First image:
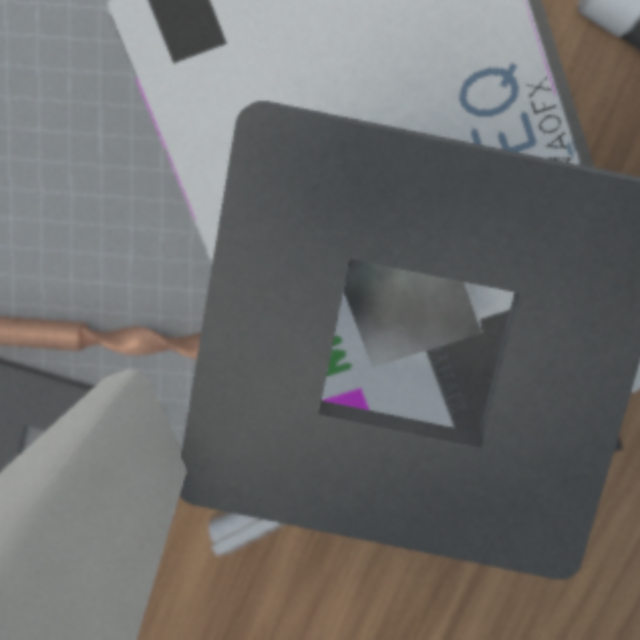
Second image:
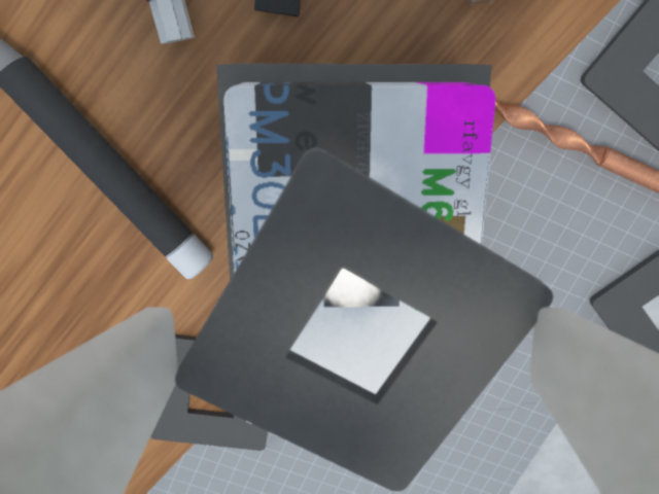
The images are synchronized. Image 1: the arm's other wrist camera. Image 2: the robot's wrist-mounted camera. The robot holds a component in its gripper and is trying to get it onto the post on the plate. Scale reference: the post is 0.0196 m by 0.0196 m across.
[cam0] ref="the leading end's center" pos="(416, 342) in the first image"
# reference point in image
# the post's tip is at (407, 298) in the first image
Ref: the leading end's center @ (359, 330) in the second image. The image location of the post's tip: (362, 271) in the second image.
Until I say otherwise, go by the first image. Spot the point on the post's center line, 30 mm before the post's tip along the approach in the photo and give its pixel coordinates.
(402, 376)
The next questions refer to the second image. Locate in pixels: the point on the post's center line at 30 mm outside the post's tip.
(375, 326)
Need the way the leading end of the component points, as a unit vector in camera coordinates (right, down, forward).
[-0.03, -0.32, 0.95]
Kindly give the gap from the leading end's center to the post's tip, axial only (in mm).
26.9 mm
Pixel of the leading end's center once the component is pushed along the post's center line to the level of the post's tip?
(350, 281)
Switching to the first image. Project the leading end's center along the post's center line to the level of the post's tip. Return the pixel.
(418, 279)
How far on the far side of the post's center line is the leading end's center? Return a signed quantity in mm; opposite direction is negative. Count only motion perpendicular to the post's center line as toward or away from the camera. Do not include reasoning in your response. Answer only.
-3.5
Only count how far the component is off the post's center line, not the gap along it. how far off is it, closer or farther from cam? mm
closer, 3.5 mm
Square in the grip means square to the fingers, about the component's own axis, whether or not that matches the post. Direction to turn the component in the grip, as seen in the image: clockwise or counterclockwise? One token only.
counterclockwise
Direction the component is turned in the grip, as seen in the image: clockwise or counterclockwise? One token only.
clockwise
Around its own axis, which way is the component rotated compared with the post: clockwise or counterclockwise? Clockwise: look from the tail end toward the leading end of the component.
clockwise
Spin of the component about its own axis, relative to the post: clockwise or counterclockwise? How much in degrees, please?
clockwise, 31 degrees
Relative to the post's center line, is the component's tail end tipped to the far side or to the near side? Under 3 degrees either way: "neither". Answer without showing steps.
neither
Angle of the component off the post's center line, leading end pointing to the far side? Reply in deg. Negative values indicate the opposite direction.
0
